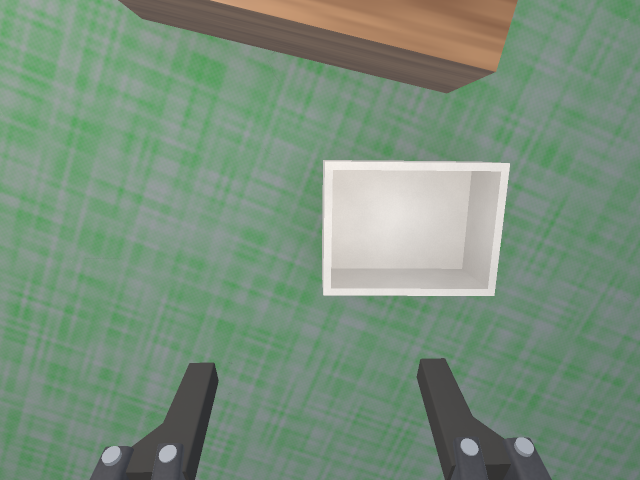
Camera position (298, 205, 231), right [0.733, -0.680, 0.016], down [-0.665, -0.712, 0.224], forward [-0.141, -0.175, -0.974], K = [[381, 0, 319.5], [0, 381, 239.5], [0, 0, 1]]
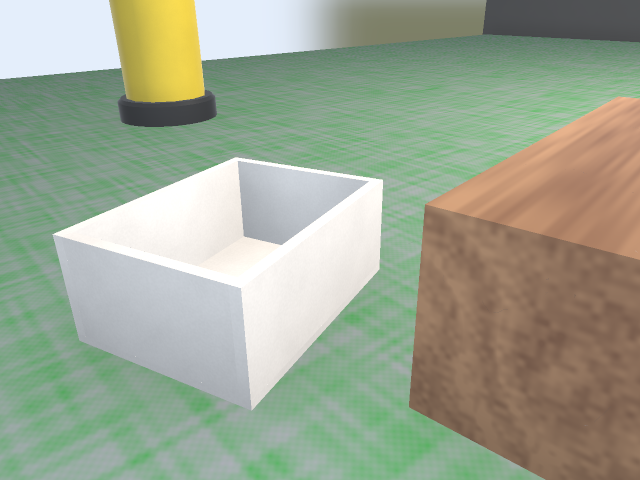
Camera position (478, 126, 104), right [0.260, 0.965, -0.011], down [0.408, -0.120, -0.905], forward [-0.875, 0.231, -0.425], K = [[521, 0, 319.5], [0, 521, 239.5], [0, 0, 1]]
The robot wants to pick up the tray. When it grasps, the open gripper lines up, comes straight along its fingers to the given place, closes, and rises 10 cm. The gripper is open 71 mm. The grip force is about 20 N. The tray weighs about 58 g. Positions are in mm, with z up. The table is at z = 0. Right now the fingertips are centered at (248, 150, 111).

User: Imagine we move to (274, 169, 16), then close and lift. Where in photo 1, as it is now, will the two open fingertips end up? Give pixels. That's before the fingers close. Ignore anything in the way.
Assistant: (264, 229) and (387, 227)

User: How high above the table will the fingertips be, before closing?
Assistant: 16 mm

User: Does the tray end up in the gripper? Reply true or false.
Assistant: true

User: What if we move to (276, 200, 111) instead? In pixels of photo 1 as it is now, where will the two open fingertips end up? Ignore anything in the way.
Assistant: (164, 215) and (387, 212)

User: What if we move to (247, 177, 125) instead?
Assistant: (137, 342) and (371, 338)
